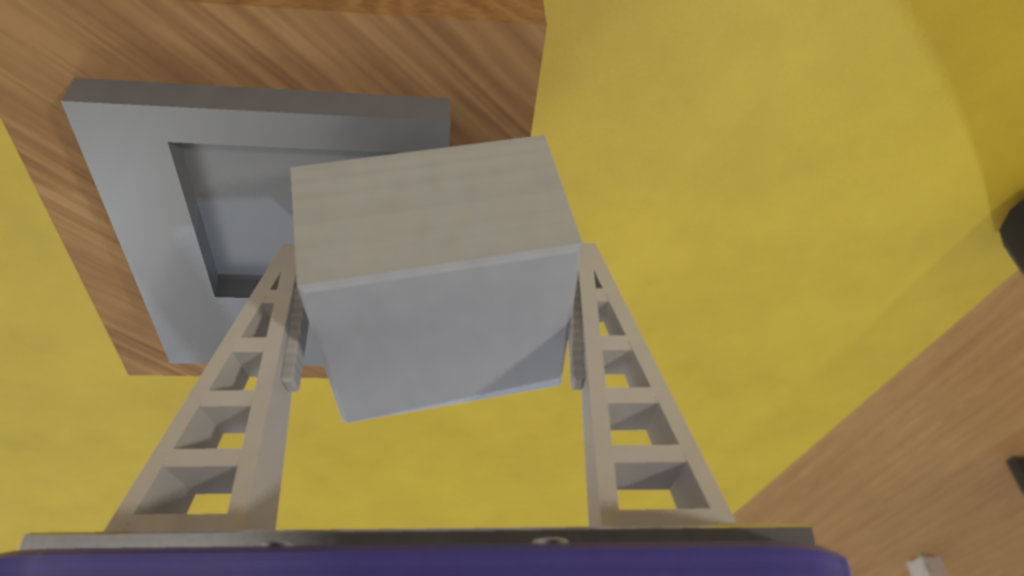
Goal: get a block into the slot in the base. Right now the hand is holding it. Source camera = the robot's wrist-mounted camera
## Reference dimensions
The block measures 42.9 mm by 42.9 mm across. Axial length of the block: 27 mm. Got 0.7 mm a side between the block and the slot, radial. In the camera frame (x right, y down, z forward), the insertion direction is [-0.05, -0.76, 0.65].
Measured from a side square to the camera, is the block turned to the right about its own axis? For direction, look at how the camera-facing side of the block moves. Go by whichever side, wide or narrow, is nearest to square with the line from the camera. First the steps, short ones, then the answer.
Across its leading end, its midline runs from (319, 246) to (532, 216)
Square to the camera, that would run from (320, 250) to (532, 211)
So it's rolled about 4° to the right
So: yes

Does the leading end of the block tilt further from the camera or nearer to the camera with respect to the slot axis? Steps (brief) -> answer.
Leading end at (428, 231)
20 mm back along its center line: (444, 315)
If it were straight, that would be at (425, 312)
The difference has a component of 2.3 px further from the camera
At about 3.64 px/mm, that's 2.3 / 3.64 = 0.6 mm
Its back end leans asin(0.6 / 20) = 2° that way, so its leading end points nearer to the camera
So: nearer

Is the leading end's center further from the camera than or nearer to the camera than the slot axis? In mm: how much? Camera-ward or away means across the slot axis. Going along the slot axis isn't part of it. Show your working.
Leading end at (428, 231), slot at (303, 231)
Gap along the axis ≈ 10.6 mm
Pushed straight in, it lands at (429, 193)
Its miss has a component of 53.8 px nearer to the camera
Scale that way ≈ 3.52 px/mm
Offset = 53.8 / 3.52 = 15.3 mm
So: nearer, 15.3 mm

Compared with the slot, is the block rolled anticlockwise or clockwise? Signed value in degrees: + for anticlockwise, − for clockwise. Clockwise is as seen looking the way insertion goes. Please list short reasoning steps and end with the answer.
Across its leading end, its midline runs from (319, 246) to (532, 216)
Matched to the slot, that would run from (318, 240) to (531, 222)
So it's rolled about 5° anticlockwise
So: 5

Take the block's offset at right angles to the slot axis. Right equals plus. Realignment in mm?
-24.2 mm

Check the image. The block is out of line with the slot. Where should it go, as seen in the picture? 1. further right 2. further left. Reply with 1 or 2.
2
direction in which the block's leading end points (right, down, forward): [-0.21, -0.78, 0.58]
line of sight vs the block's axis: 49°
